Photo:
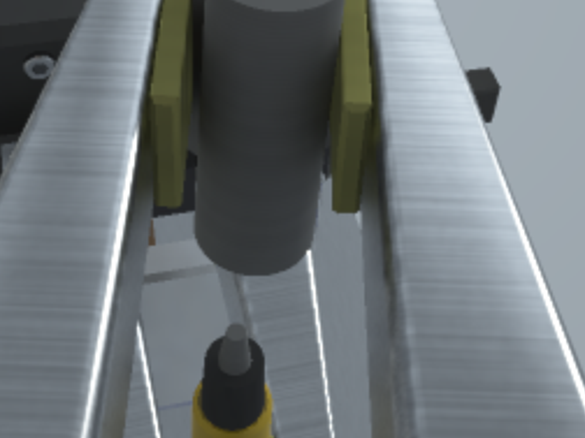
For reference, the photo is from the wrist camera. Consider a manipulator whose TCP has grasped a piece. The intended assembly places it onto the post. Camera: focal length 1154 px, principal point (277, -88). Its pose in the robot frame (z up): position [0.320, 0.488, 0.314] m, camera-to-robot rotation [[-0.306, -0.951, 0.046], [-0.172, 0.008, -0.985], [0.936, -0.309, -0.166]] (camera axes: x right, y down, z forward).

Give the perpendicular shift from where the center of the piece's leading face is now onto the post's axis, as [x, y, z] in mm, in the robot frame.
[2.7, -2.9, -0.9]
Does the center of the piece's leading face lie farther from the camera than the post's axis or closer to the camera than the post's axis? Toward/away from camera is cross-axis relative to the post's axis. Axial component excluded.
closer
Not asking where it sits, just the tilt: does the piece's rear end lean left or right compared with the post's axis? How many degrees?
right, 1 deg
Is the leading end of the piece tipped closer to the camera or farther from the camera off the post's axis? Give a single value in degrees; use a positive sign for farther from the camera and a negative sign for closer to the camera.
-2
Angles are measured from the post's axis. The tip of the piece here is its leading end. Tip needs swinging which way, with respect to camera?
Away from the camera.
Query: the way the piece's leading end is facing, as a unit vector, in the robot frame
[-0.75, -0.52, -0.42]
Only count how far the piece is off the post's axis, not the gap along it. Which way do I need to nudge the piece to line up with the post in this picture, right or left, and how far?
Left, 1.2 mm
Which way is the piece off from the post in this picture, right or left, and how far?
Right, 1.2 mm
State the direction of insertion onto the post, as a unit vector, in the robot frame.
[-0.73, -0.55, -0.40]
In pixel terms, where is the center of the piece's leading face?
(253, 229)
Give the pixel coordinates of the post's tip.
(236, 331)
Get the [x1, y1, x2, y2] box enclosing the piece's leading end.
[194, 185, 313, 278]
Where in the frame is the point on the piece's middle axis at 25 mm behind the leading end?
(272, 24)
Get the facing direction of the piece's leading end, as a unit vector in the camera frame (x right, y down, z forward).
[-0.07, 0.84, 0.54]
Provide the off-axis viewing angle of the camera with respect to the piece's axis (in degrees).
42 deg
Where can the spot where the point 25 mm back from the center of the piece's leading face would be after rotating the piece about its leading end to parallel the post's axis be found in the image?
(266, 31)
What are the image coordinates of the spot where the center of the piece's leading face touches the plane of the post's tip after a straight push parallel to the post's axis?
(245, 364)
